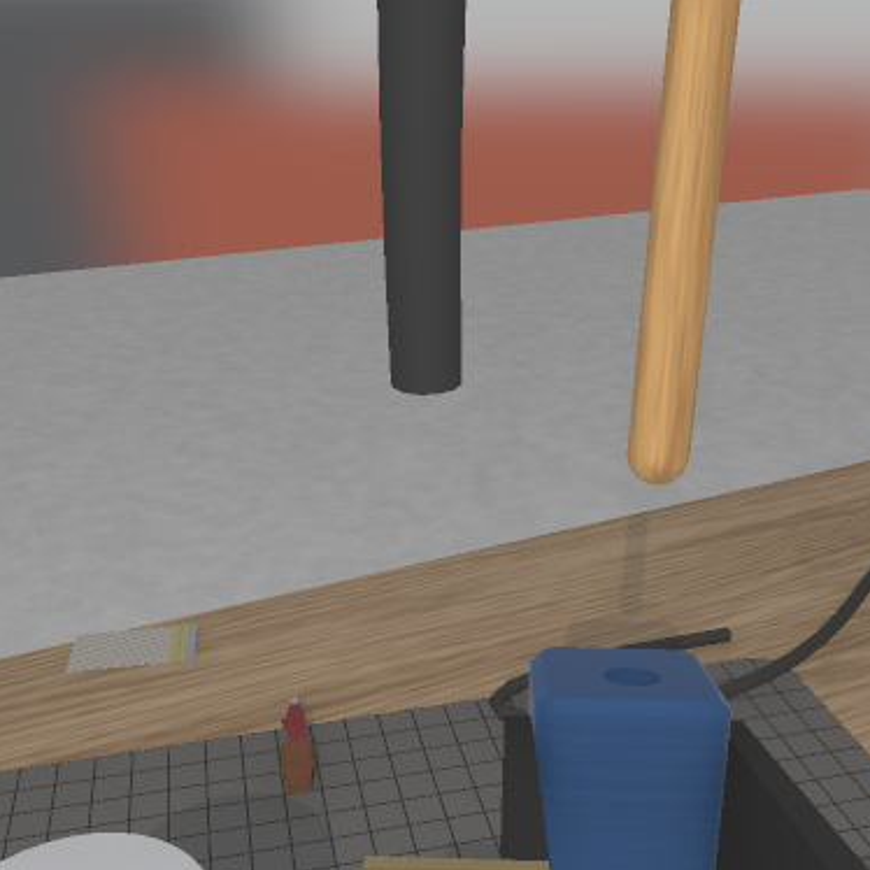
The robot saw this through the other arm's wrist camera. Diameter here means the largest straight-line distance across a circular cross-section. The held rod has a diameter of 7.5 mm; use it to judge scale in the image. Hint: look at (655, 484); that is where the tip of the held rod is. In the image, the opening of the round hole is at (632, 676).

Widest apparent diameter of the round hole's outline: 61 px
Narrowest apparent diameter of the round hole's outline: 18 px
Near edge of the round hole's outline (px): (631, 685)
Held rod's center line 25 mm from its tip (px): (678, 265)
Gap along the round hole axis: 24.9 mm
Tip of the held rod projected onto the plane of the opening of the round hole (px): (640, 678)

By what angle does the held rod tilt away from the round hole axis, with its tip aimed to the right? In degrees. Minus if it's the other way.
-2

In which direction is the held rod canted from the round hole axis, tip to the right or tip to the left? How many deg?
2° left

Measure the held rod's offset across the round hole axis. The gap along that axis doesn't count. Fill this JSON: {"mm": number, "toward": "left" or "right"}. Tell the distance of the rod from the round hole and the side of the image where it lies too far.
{"mm": 1.1, "toward": "right"}

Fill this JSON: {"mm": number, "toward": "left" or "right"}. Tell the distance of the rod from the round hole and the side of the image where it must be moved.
{"mm": 1.1, "toward": "left"}

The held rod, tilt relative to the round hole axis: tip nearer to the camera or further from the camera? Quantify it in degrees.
3° nearer

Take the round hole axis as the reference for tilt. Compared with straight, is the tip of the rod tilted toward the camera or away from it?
The tip is tilted 3° toward the camera.
